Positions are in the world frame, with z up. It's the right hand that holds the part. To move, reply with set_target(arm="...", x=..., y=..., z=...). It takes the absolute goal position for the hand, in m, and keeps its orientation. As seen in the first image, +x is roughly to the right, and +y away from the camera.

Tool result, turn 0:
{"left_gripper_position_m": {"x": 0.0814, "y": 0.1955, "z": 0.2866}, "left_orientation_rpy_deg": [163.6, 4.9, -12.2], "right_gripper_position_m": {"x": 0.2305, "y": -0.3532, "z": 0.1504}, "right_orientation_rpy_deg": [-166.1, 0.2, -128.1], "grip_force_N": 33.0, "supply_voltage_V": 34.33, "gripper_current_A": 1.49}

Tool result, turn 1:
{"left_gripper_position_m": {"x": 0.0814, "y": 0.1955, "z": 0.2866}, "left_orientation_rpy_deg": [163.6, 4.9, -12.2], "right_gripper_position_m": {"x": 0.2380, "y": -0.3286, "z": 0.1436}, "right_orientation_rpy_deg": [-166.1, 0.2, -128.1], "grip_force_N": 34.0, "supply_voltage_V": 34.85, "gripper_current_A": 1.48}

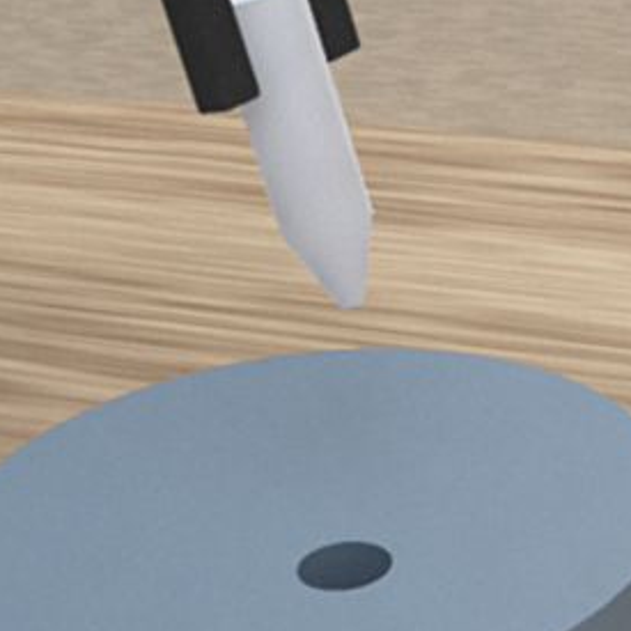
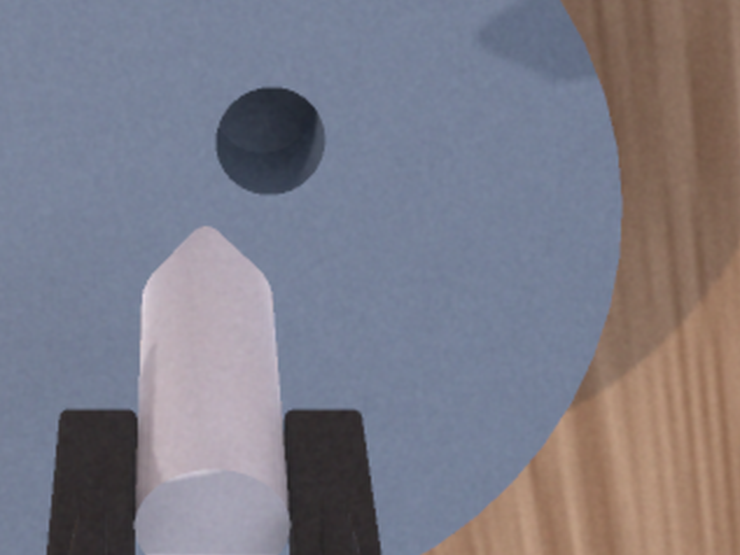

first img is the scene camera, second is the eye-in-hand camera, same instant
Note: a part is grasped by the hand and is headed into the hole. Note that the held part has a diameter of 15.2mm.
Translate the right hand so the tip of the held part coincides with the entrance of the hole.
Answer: set_target(arm="right", x=0.2318, y=-0.3366, z=0.0994)
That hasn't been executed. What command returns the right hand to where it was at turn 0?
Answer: set_target(arm="right", x=0.2305, y=-0.3532, z=0.1504)
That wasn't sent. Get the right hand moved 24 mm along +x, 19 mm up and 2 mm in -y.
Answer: set_target(arm="right", x=0.2620, y=-0.3306, z=0.1626)
